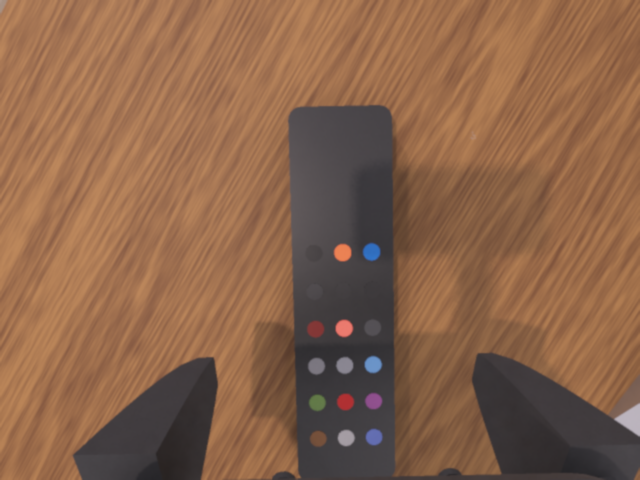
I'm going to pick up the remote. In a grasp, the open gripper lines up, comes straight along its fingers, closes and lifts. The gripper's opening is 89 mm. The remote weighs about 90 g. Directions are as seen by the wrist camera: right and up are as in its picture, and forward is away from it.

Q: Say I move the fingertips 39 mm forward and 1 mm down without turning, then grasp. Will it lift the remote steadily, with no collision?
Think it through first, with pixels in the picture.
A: Open fingertips: (240, 344) and (440, 341)
Their height above the table: 8 mm
Way in: clear.
The fingers overlap it by 12 mm from their tips.
Width at the pads: 41 mm
Once gripped, the pads press on it head-on.
Weight: about 90 g
Center of mass: (342, 295)
The pads can hold that.
Answer: Yes
